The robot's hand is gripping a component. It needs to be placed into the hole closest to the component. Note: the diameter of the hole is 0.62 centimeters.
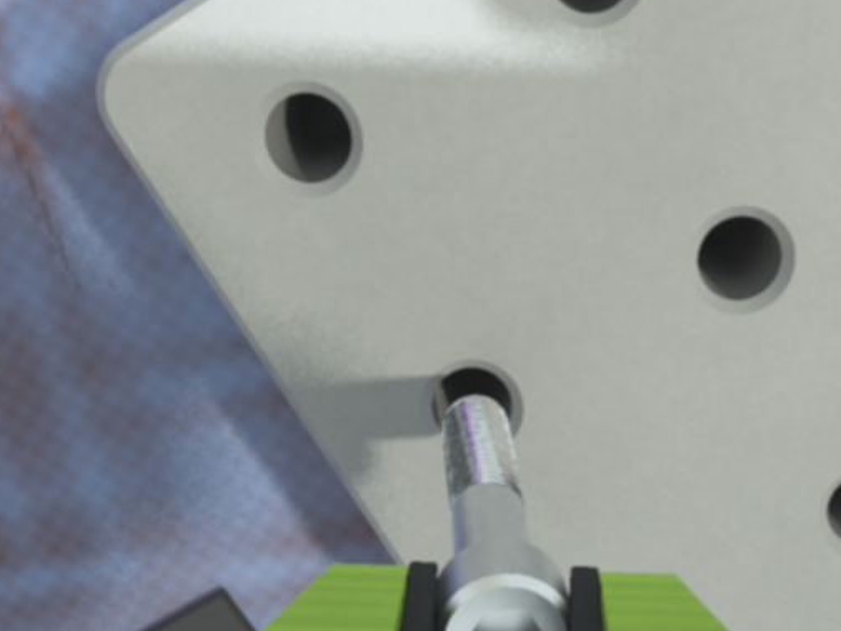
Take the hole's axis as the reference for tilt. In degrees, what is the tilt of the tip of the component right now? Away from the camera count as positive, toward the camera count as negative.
-2°
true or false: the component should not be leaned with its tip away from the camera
false
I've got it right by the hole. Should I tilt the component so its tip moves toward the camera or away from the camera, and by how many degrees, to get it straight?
Tip away from the camera, 2°
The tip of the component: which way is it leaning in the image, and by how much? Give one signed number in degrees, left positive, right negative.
5°
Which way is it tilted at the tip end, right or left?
left
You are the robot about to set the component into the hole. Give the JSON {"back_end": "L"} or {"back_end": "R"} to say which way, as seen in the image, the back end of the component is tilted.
{"back_end": "R"}
